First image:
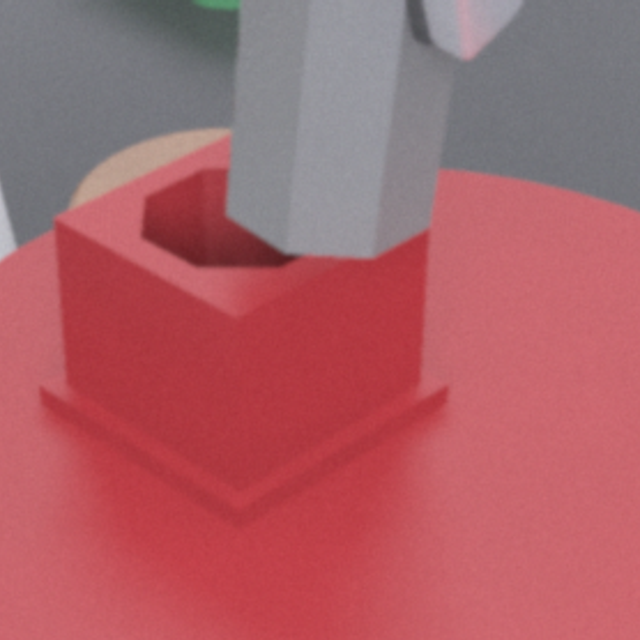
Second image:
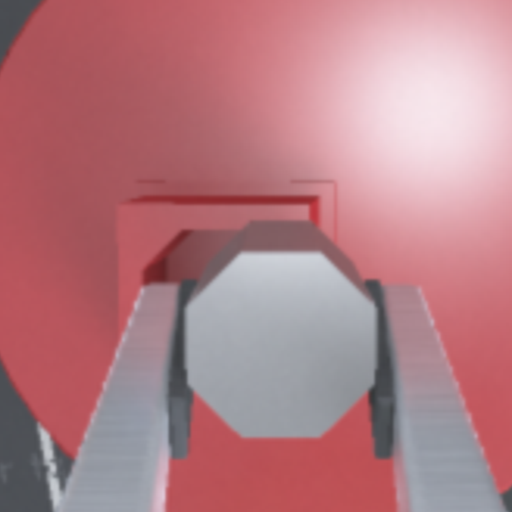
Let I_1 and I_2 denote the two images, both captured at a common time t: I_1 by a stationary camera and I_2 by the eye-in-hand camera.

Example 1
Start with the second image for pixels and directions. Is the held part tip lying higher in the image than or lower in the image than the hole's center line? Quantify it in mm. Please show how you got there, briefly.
Leading end at (280, 291), hole at (212, 300)
Gap along the axis ≈ 5.0 mm
Pushed straight in, it lands at (284, 286)
Its miss has a component of 14.4 px toward the top of the picture
Scale that way ≈ 7.48 px/mm
Offset = 14.4 / 7.48 = 1.9 mm
=> 1.9 mm higher
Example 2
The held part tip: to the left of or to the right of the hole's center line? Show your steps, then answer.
Leading end at (280, 291), hole at (212, 300)
Gap along the axis ≈ 5.0 mm
Pushed straight in, it lands at (284, 286)
Its miss has a component of 72.2 px to the right
Scale that way ≈ 7.54 px/mm
Offset = 72.2 / 7.54 = 9.6 mm
=> Right
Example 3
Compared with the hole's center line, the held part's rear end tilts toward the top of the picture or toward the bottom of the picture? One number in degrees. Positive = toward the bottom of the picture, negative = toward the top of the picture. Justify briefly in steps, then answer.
Leading end at (280, 291)
30 mm back along its center line: (280, 325)
If it were straight, that would be at (252, 325)
The difference has a component of 1.0 px toward the top of the picture
At about 9.13 px/mm, that's 1.0 / 9.13 = 0.1 mm
Its rear end leans asin(0.1 / 30) = 0° that way
=> 0
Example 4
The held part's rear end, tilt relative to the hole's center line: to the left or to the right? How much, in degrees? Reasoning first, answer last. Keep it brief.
Leading end at (280, 291)
30 mm back along its center line: (280, 325)
If it were straight, that would be at (252, 325)
The difference has a component of 28.8 px to the right
At about 9.26 px/mm, that's 28.8 / 9.26 = 3.1 mm
Its rear end leans asin(3.1 / 30) = 6° that way, so its leading end points to the left
=> 6° right
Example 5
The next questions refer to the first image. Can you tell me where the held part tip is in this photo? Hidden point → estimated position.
(327, 197)
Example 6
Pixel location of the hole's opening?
(240, 216)
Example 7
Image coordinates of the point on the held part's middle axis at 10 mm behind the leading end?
(338, 102)
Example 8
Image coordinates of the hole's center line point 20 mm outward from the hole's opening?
(238, 20)
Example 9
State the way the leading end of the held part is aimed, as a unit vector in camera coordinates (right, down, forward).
[-0.03, 0.72, 0.69]
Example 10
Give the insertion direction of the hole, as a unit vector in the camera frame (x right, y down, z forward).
[0.04, 0.77, 0.63]
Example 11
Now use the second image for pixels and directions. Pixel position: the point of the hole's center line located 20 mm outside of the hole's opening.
(187, 321)
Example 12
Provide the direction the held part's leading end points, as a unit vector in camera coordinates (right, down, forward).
[0.00, -0.01, 1.00]
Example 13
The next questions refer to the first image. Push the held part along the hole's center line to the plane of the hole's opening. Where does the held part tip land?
(326, 244)
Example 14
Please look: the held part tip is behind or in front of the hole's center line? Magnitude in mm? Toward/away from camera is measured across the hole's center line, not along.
5.4 mm in front
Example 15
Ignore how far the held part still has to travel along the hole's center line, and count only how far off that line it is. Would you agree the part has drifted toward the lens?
Yes
